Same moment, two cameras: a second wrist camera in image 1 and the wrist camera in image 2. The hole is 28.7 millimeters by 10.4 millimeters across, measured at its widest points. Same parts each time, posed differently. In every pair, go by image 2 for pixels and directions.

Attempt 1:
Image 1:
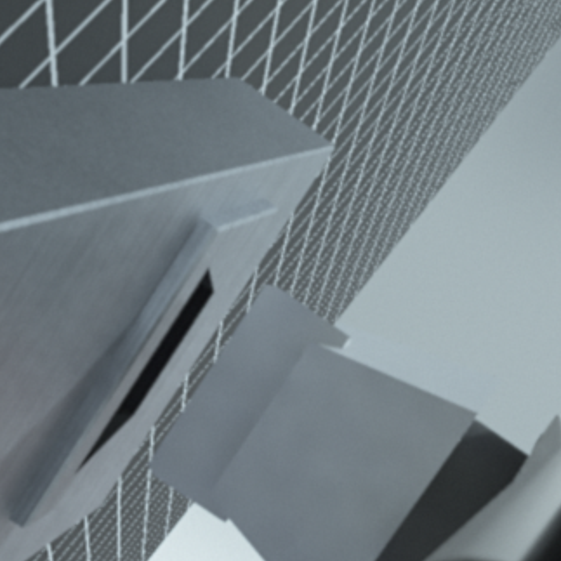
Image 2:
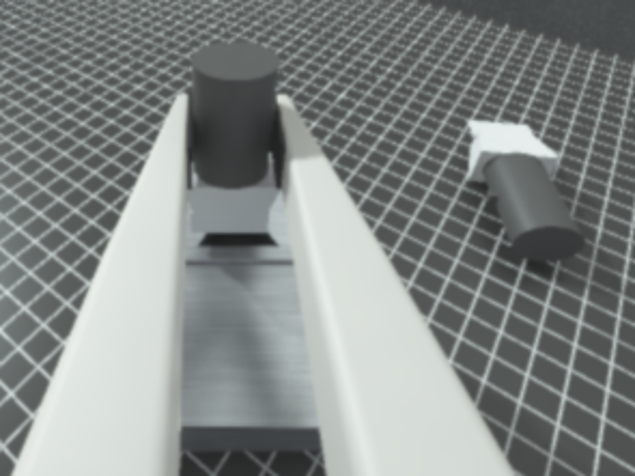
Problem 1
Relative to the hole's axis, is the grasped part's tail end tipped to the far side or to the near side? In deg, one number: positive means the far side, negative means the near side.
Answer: -0.3
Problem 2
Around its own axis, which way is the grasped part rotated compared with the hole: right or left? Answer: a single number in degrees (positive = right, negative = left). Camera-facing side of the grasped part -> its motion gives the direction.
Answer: 0.0

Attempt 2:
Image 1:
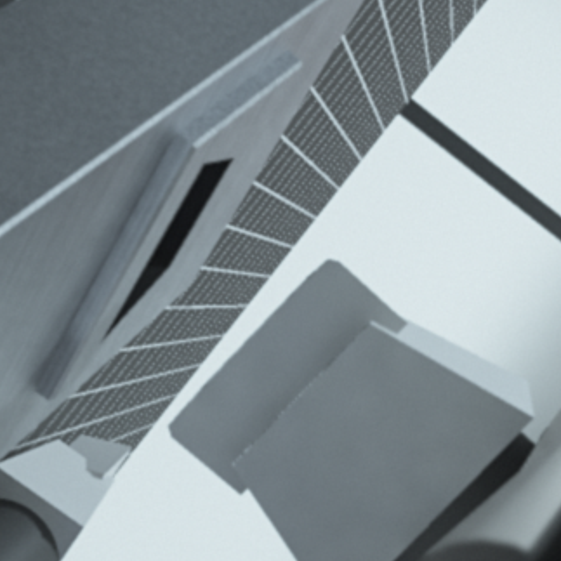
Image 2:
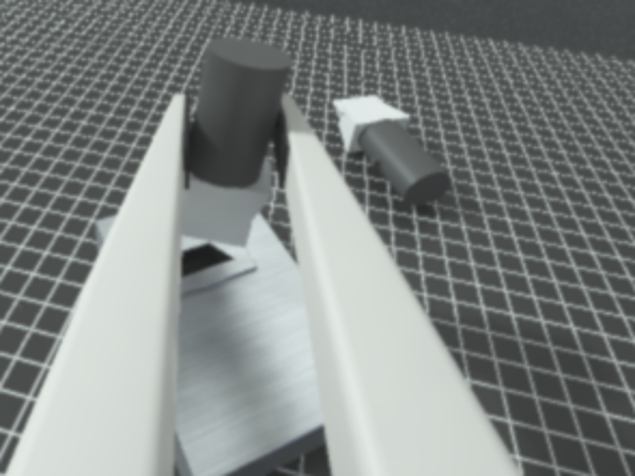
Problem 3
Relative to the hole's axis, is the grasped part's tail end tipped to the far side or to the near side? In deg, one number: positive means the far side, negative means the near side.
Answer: 5.4
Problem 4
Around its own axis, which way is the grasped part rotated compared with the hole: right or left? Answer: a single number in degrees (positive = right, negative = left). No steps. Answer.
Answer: -30.1

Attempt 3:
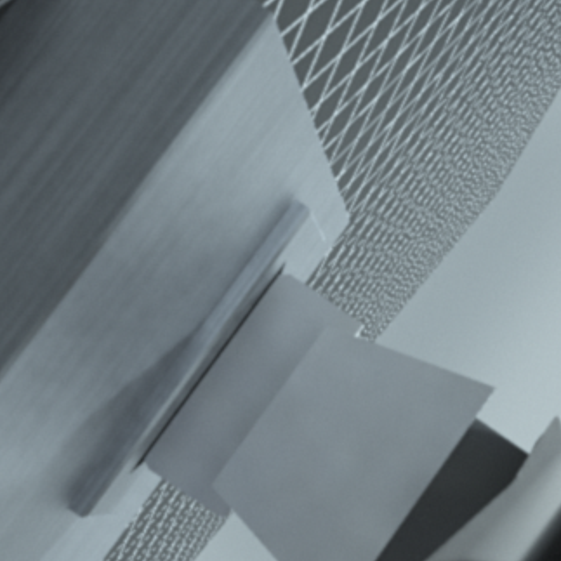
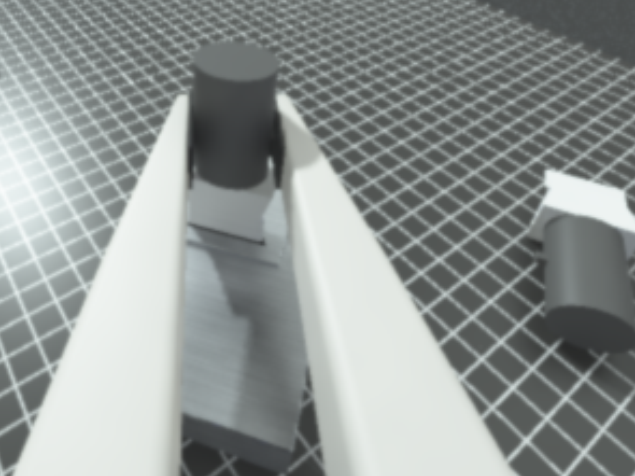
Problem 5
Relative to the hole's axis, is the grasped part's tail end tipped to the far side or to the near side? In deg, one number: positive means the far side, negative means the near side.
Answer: 0.0
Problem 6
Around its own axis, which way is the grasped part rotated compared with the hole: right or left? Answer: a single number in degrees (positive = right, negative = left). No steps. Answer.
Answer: 0.0

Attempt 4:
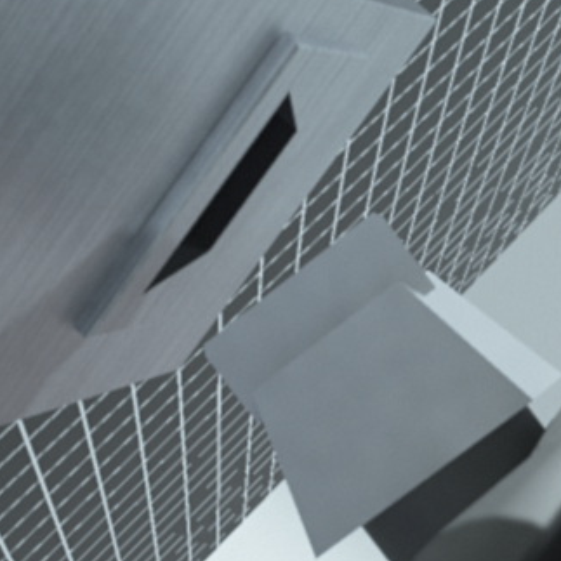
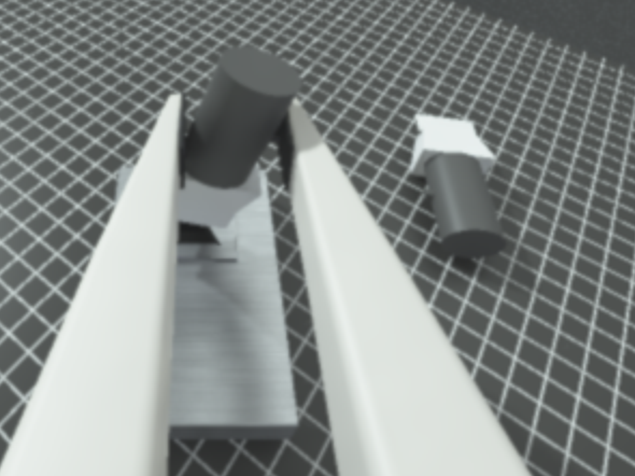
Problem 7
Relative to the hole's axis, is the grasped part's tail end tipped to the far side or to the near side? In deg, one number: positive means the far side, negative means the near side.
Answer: 1.8
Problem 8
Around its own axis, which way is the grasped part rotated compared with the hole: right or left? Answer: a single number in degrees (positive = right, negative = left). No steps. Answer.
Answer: -1.0
